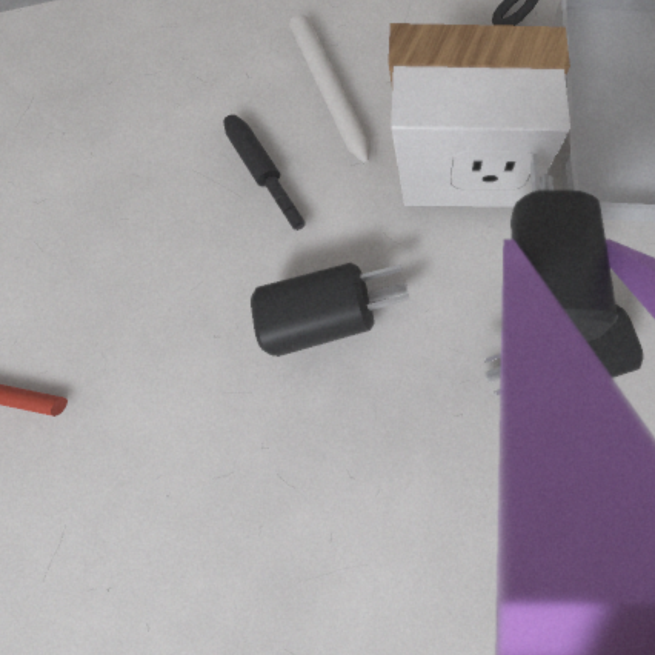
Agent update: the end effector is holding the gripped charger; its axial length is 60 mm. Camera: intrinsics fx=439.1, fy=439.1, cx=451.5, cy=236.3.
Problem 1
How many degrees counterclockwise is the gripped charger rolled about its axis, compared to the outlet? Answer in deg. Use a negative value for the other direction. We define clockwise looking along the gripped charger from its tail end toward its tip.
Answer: +2.2
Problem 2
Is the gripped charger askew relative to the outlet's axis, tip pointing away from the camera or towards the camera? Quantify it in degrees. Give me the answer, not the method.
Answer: 9.7° away
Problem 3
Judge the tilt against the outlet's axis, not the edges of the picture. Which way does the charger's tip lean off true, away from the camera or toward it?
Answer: Away
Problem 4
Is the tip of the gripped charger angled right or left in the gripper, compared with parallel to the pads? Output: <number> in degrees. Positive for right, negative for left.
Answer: +1.3
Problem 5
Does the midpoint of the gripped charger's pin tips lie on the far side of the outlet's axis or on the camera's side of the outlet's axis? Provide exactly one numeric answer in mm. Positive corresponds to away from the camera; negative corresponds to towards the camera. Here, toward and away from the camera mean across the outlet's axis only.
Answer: -11.5
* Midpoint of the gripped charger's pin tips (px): (548, 167)
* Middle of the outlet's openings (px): (491, 172)
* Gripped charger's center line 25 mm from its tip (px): (554, 228)
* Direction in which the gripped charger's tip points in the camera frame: [0.02, -0.88, 0.47]
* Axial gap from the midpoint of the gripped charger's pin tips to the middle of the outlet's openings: 6.0 mm
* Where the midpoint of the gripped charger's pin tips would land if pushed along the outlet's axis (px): (547, 153)
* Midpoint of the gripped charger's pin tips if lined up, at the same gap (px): (492, 186)
